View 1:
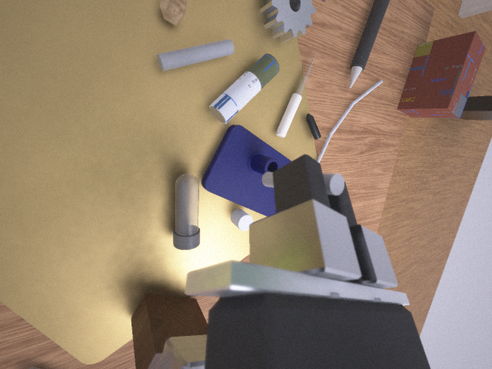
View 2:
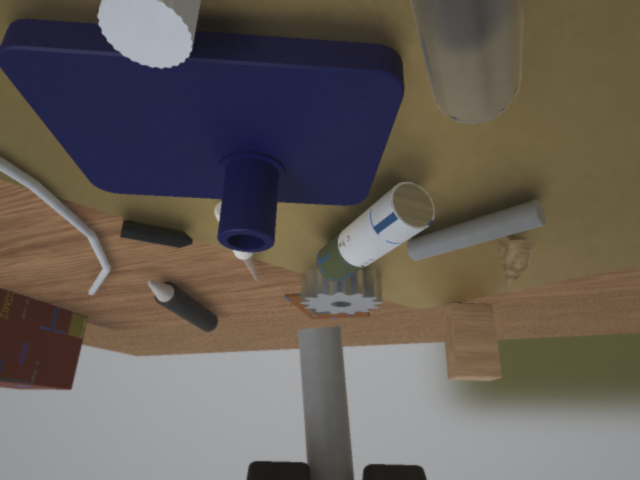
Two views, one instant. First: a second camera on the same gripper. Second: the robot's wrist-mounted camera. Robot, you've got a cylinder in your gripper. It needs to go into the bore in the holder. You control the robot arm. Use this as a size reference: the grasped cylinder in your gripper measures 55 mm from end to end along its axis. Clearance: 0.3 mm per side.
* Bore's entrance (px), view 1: [272, 167]
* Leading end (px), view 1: [268, 179]
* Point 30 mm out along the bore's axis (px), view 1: [297, 176]
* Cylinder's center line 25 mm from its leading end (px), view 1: [292, 181]
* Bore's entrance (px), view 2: [246, 242]
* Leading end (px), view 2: [319, 328]
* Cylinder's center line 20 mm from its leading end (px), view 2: [326, 417]
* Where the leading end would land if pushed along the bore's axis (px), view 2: [321, 227]
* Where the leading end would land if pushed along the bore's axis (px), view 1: [248, 171]
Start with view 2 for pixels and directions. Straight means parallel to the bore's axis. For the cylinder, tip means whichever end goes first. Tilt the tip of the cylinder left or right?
Right
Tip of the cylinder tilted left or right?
Left
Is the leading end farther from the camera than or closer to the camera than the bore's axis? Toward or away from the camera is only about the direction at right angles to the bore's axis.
Closer
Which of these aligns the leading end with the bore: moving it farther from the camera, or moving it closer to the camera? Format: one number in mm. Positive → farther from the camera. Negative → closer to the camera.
13.1
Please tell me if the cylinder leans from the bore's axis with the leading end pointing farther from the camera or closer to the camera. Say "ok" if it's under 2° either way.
Closer
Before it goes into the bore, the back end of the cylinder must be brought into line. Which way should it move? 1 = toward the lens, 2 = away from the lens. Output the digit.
1
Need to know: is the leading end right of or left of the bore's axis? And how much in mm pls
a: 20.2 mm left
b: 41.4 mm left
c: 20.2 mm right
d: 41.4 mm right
c
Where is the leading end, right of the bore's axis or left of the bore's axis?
Right
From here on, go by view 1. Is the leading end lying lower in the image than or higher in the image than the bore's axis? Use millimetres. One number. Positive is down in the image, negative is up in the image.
9.3
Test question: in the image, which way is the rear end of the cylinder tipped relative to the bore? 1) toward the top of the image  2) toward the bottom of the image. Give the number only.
1
